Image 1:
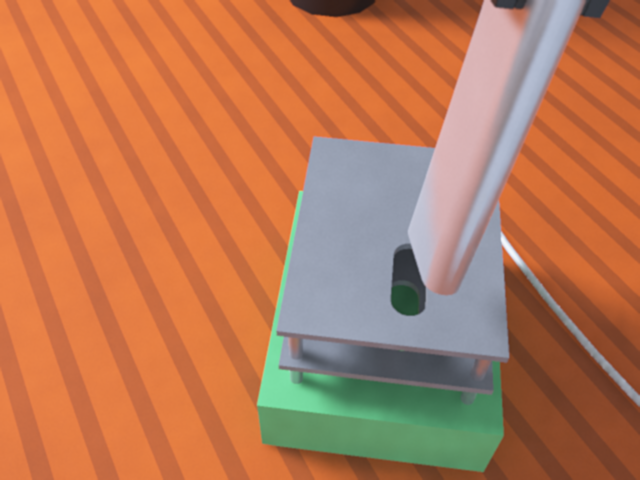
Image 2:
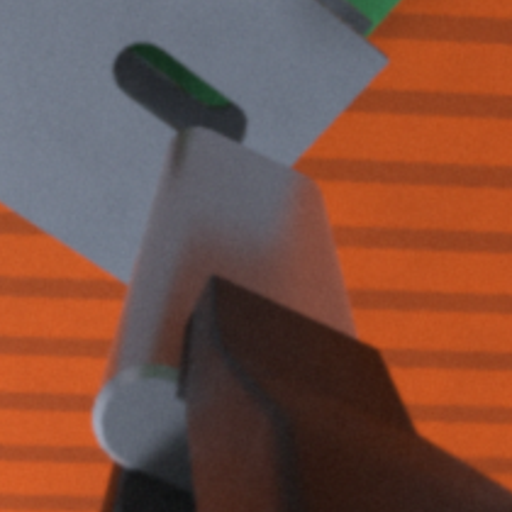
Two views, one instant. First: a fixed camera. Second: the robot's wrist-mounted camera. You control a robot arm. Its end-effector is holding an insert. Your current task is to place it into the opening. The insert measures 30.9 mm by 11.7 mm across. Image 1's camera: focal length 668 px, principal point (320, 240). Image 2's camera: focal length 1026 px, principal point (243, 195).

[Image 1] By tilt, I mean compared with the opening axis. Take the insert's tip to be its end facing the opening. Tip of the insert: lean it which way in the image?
Right
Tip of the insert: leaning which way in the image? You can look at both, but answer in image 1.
Left
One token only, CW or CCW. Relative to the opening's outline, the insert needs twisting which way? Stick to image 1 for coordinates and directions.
CW
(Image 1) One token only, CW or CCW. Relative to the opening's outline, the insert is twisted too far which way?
CCW
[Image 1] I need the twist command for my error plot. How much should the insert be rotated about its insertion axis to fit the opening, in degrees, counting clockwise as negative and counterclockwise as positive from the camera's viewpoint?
-13°
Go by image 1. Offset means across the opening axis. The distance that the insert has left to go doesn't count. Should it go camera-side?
No.
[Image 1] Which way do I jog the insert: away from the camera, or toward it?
away
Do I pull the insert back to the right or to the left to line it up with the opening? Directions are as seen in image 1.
left
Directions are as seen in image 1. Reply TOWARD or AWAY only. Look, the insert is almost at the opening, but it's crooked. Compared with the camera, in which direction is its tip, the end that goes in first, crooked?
TOWARD
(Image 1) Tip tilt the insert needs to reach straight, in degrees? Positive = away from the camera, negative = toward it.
+9°
